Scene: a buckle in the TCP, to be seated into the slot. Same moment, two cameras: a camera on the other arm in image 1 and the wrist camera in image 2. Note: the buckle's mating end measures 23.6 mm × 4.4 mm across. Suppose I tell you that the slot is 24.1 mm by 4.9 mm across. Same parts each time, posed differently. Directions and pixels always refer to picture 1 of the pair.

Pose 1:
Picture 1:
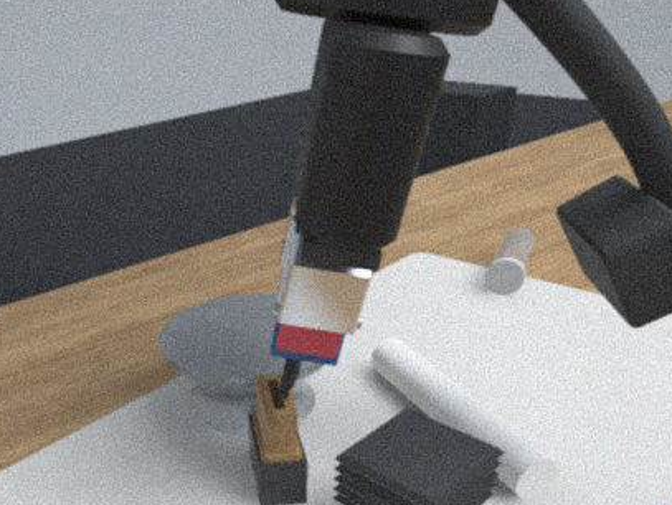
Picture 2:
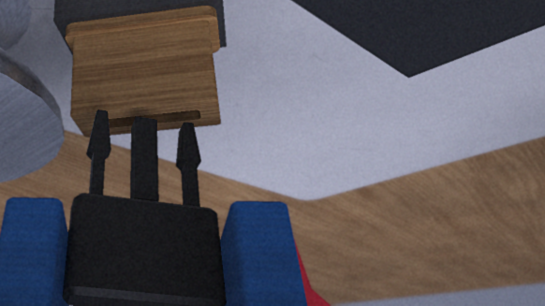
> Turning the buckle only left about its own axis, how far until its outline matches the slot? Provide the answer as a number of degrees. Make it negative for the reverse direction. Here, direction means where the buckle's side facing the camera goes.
-23
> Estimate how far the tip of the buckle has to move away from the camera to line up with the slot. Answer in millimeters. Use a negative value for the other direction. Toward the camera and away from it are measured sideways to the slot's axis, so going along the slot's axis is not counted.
-0.8
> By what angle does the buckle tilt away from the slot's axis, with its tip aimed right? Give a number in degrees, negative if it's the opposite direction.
-11
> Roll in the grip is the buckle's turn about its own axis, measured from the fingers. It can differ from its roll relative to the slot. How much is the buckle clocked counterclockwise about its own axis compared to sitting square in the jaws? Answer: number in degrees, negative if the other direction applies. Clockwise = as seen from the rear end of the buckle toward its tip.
-12
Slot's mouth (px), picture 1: (276, 393)
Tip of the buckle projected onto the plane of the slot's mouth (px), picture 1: (287, 392)

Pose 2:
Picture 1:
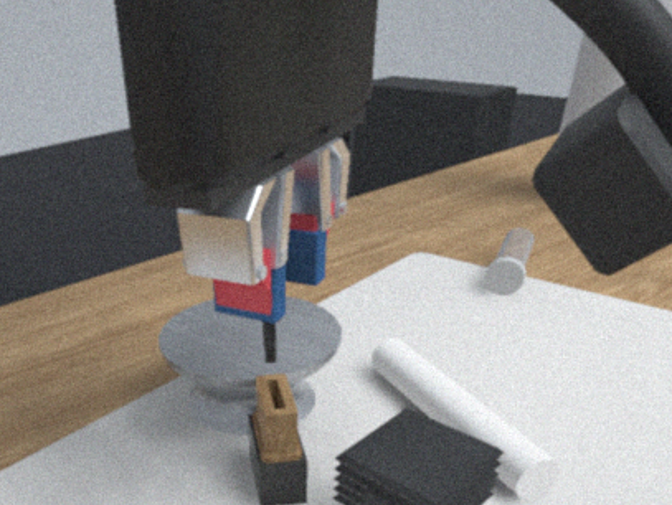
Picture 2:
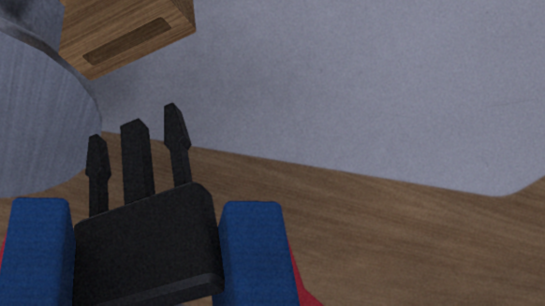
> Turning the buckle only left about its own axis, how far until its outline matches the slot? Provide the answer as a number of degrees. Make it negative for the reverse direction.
-5
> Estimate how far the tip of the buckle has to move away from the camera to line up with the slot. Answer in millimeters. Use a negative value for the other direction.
1.3
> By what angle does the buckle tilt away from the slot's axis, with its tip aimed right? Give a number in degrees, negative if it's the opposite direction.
0
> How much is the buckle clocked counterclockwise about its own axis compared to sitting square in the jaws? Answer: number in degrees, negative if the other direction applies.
31
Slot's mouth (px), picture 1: (276, 393)
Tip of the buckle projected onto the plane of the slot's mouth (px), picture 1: (269, 395)

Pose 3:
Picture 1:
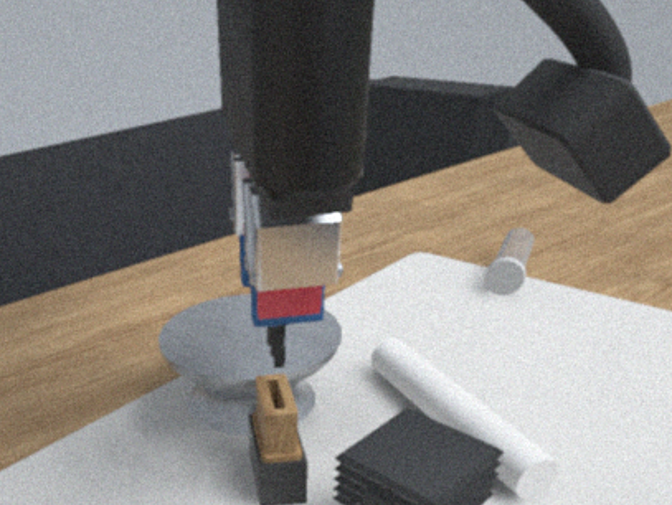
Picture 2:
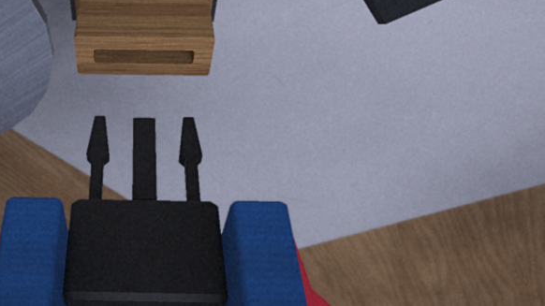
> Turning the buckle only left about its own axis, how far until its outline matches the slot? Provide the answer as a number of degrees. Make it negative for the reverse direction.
0
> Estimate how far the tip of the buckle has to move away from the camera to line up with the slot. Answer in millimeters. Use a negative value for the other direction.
0.0
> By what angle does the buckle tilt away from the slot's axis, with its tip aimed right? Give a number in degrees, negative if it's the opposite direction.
0
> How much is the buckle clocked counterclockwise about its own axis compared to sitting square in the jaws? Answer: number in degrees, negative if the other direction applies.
0
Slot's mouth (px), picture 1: (276, 393)
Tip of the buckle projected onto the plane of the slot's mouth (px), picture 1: (276, 393)

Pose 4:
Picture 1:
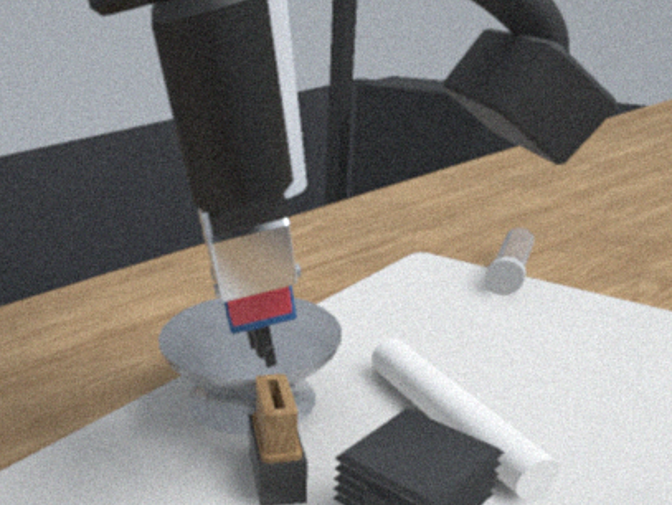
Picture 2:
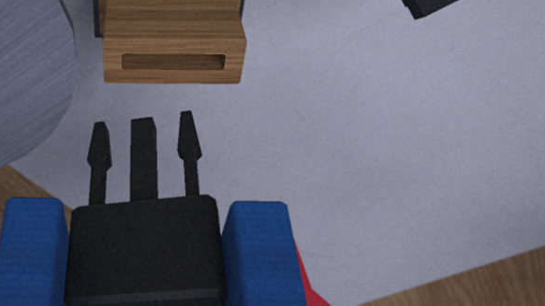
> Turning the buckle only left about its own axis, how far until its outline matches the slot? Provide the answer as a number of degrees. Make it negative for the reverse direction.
13
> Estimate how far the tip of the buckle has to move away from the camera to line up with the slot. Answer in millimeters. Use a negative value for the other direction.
-6.3
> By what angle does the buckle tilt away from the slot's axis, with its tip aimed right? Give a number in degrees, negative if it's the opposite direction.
9
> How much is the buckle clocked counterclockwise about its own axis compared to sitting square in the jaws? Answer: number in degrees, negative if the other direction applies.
13
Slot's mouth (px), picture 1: (276, 393)
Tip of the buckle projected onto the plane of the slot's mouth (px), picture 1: (263, 386)

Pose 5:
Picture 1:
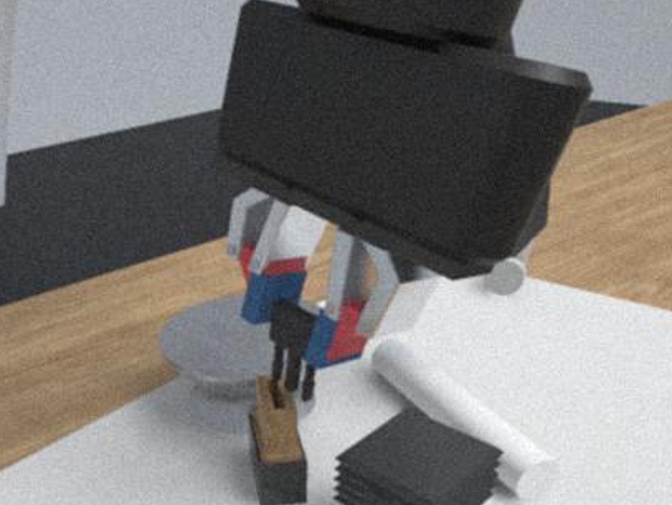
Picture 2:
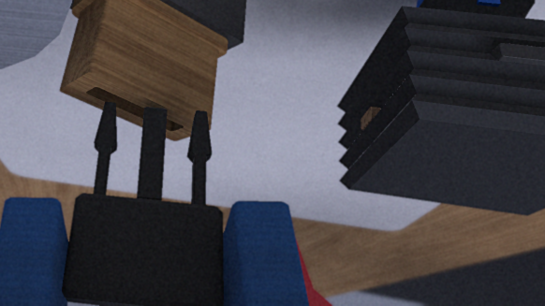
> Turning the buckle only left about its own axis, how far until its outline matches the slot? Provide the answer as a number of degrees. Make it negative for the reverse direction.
33
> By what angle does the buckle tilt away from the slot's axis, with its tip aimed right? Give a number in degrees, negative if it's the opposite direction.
-5
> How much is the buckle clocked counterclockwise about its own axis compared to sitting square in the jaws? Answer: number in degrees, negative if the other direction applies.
-2
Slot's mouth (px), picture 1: (276, 393)
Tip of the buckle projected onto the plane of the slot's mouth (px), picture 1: (291, 393)
